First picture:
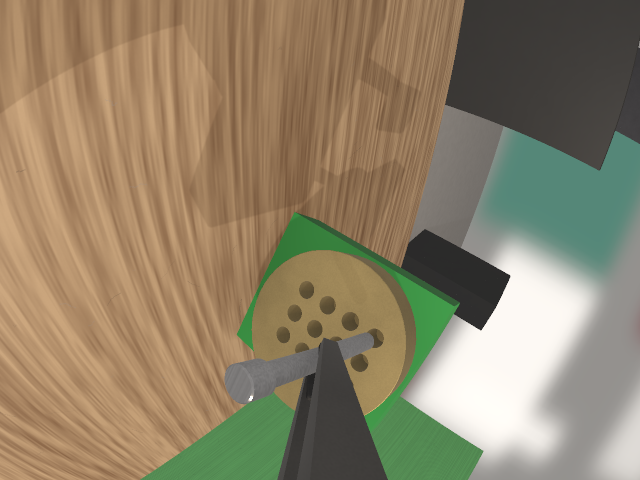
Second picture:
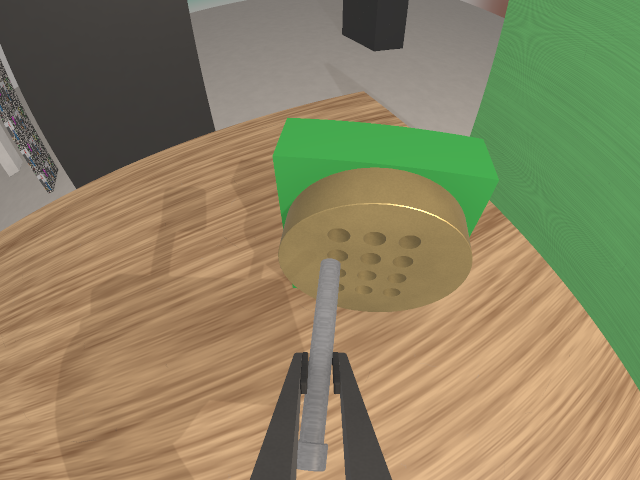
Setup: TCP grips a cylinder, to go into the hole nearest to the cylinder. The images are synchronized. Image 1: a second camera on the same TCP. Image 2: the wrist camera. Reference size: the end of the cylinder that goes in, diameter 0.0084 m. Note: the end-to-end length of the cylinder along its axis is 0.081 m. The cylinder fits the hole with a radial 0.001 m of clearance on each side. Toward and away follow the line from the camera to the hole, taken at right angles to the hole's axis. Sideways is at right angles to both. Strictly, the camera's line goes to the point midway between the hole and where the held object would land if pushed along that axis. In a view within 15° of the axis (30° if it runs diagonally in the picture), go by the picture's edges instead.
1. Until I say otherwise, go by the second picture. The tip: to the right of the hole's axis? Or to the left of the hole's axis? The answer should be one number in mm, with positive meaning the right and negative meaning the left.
-2.1
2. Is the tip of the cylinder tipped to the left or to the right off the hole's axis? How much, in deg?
1 deg left
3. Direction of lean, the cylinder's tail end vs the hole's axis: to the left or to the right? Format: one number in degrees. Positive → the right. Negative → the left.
1
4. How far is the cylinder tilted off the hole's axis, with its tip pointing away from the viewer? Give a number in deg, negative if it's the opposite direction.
-1
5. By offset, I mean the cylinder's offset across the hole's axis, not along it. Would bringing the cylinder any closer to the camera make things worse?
Yes
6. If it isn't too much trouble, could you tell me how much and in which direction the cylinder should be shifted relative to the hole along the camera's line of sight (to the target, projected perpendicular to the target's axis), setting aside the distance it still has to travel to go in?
0.9 mm away from the camera
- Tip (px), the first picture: [366, 341]
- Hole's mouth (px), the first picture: [374, 338]
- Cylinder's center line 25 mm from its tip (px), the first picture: [340, 350]
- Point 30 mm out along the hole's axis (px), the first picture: [349, 348]
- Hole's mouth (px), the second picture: [338, 235]
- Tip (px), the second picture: [330, 263]
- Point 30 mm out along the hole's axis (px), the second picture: [331, 294]
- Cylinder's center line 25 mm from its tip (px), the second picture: [324, 319]
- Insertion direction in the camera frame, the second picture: [0.12, -0.79, 0.60]
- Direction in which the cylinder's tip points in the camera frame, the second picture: [0.10, -0.81, 0.58]
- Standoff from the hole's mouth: 16.1 mm
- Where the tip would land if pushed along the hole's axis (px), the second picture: [334, 233]
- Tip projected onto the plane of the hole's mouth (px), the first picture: [377, 336]
